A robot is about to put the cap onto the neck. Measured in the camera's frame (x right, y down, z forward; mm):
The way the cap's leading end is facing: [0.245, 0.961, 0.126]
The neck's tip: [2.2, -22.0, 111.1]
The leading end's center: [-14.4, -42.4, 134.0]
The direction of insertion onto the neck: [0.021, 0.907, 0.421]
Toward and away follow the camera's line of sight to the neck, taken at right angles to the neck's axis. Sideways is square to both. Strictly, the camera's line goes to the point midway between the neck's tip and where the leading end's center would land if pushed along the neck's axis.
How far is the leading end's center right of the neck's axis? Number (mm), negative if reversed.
-14.8

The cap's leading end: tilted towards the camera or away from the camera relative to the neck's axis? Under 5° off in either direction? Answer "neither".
Towards

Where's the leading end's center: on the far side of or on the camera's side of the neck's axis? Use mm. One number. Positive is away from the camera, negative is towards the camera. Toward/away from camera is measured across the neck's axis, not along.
+30.2

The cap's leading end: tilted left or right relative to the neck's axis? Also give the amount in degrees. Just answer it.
Right, 12°
